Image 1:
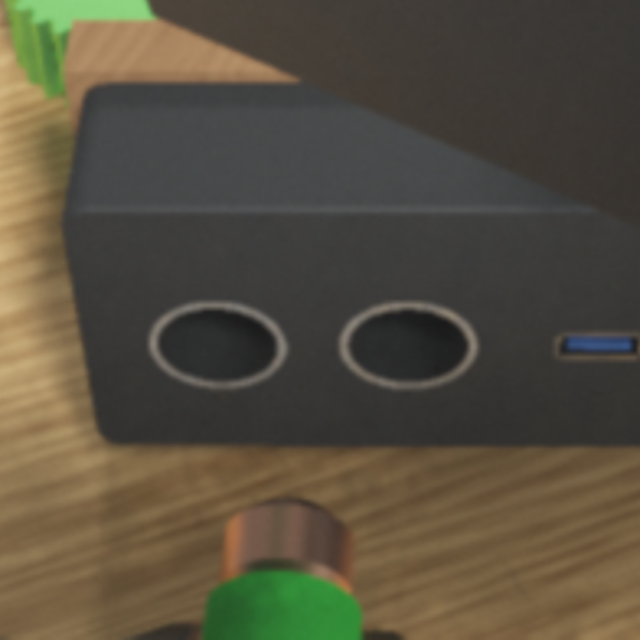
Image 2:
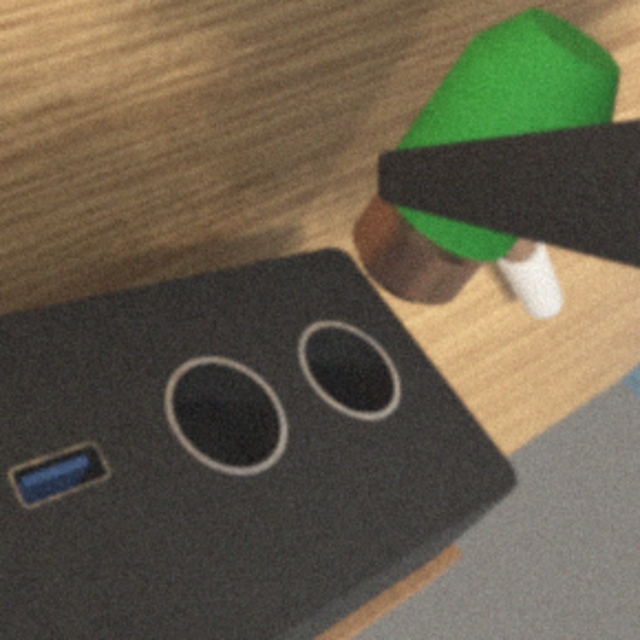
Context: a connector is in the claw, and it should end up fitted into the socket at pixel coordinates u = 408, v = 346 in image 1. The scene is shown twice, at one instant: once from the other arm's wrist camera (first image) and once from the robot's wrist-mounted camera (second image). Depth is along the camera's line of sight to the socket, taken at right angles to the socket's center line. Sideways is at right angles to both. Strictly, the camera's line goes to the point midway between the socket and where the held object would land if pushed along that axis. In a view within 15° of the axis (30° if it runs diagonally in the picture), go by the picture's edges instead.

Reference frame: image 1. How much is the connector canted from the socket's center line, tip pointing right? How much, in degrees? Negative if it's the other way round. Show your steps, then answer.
Tip at (291, 522)
10 mm back along its center line: (285, 585)
If it were straight, that would be at (288, 584)
The difference has a component of 2.2 px left
At about 7.06 px/mm, that's 2.2 / 7.06 = 0.3 mm
Its back end leans asin(0.3 / 10) = 2° that way, so its tip points right
Answer: 2
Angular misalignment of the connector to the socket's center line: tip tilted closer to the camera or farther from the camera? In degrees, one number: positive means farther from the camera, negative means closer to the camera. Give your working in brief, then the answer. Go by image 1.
Tip at (291, 522)
10 mm back along its center line: (285, 585)
If it were straight, that would be at (288, 584)
The difference has a component of 1.2 px farther from the camera
At about 3.85 px/mm, that's 1.2 / 3.85 = 0.3 mm
Its back end leans asin(0.3 / 10) = 2° that way, so its tip points closer to the camera
Answer: -2
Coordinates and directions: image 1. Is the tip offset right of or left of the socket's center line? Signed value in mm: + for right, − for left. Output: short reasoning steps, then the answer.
Tip at (291, 522), socket at (408, 346)
Gap along the axis ≈ 31.4 mm
Pushed straight in, it lands at (300, 344)
Its miss has a component of 107.4 px left
Scale that way ≈ 6.36 px/mm
Offset = 107.4 / 6.36 = 16.9 mm
Answer: -16.9
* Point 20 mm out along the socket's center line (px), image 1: (407, 455)
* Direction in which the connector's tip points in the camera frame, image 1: [0.05, -0.66, 0.75]
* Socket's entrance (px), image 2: (227, 412)
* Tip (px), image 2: (395, 270)
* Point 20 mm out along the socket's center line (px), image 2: (284, 337)
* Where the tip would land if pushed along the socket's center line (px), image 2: (301, 387)
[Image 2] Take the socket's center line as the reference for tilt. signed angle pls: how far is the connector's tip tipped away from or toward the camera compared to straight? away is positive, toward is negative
-2°
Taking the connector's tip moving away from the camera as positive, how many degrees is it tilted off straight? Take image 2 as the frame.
-2°
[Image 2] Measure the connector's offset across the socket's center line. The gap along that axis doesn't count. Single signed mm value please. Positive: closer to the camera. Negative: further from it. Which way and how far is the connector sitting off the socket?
-15.3
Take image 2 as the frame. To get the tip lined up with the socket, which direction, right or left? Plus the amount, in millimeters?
Left, 7.1 mm
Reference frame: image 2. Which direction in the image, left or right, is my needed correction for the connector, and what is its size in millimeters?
Left, 7.1 mm
